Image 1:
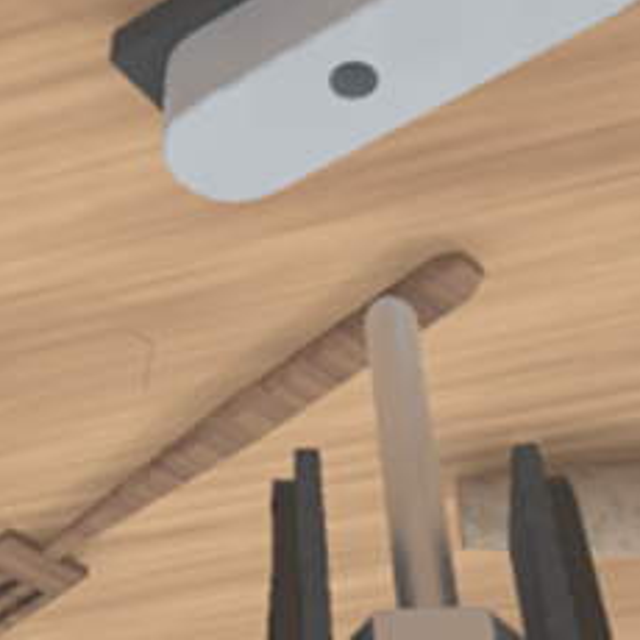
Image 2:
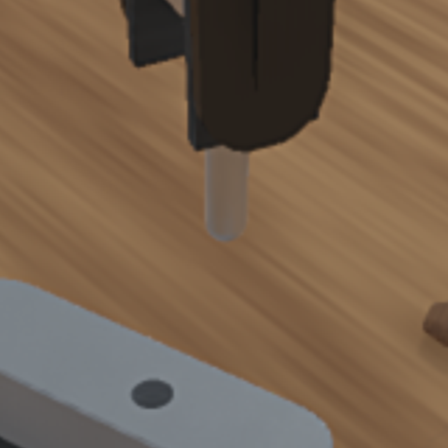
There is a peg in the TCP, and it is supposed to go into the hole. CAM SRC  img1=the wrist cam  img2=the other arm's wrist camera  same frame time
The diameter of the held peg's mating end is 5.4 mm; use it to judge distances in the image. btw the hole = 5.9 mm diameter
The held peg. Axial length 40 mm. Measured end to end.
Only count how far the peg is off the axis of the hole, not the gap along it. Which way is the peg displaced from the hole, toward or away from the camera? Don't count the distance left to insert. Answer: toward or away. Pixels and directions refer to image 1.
away

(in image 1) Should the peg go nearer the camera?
Yes

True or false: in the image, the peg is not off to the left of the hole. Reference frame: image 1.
True
